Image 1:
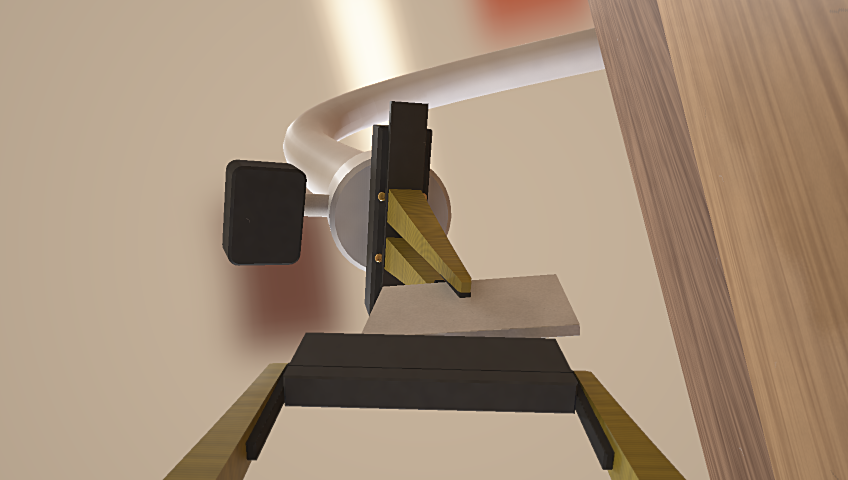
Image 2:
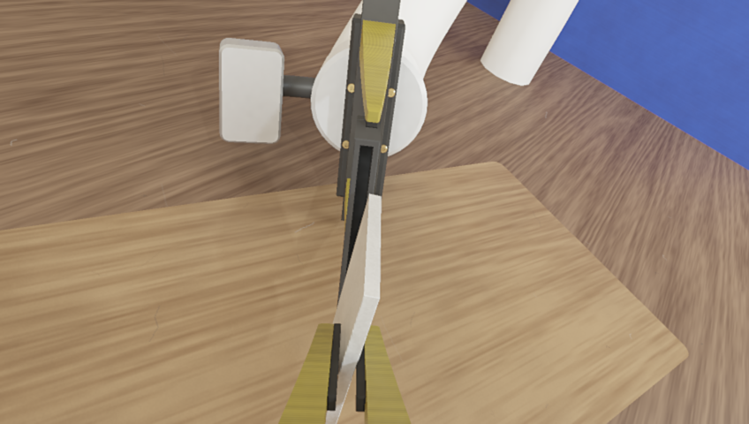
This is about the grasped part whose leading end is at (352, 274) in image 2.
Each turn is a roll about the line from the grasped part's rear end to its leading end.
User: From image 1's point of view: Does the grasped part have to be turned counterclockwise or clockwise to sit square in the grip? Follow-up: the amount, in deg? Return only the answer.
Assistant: 10 degrees clockwise
